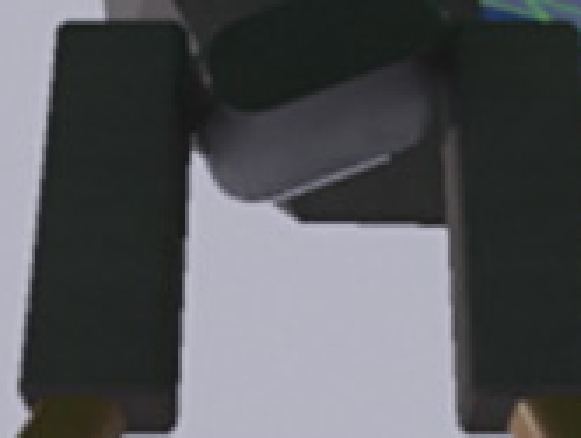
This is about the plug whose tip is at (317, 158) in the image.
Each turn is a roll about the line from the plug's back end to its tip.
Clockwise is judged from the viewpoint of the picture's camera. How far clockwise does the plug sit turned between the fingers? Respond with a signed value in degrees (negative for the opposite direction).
-21
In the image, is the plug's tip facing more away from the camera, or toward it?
away
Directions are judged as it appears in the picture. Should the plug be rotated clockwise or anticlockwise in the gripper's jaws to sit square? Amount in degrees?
clockwise, 21°
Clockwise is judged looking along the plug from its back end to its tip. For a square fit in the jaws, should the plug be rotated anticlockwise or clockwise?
clockwise
